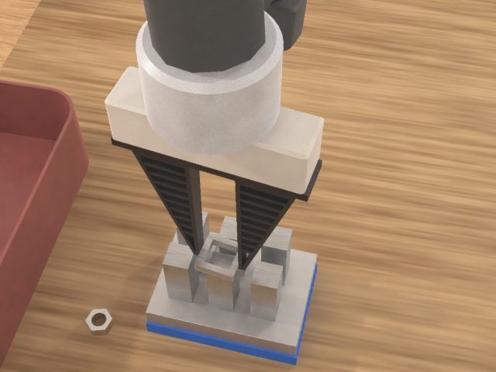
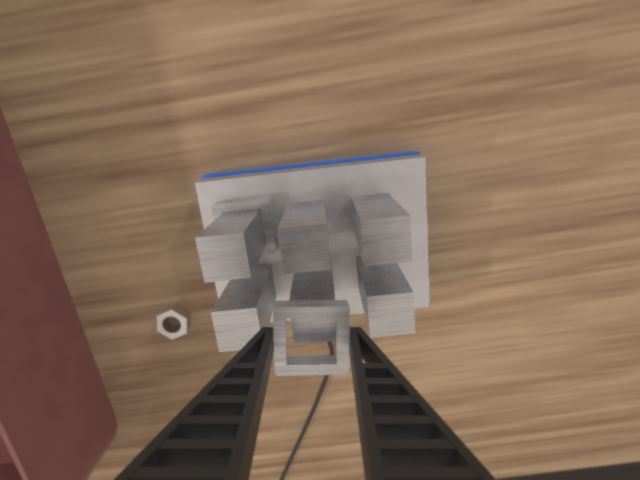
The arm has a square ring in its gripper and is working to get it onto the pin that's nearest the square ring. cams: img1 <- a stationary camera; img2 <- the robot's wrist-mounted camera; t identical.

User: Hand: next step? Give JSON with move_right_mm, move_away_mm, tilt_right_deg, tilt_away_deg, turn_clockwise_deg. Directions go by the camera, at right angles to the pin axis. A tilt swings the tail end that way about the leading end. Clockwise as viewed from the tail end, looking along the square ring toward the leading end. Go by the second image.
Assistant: {"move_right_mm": 0.7, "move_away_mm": -0.6, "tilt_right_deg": -2, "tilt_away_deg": 3, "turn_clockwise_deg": -6}
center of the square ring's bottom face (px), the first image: [220, 259]
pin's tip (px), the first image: [222, 264]
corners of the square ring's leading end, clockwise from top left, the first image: [209, 238], [247, 250], [232, 282], [193, 269]
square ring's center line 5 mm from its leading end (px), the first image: [221, 255]
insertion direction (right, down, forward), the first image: [-0.01, 0.60, 0.80]
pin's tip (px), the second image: [313, 322]
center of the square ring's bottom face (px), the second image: [311, 333]
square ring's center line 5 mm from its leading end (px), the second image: [311, 340]
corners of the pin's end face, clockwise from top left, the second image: [288, 304], [334, 299], [338, 340], [294, 344]
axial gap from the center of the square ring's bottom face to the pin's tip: 6.4 mm
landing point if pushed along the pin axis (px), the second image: [311, 324]
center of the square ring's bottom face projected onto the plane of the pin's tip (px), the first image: [221, 265]
